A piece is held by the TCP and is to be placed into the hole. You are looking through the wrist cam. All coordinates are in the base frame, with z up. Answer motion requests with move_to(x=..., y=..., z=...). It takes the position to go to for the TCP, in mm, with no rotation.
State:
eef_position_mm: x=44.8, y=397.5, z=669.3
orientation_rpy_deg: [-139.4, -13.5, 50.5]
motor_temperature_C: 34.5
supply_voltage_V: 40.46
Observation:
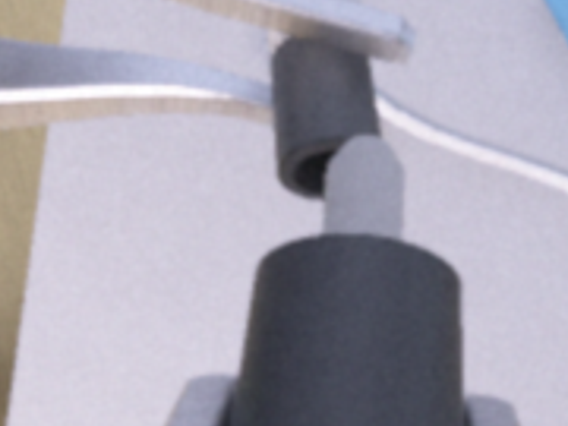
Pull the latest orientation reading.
[-139.4, -13.5, 50.5]
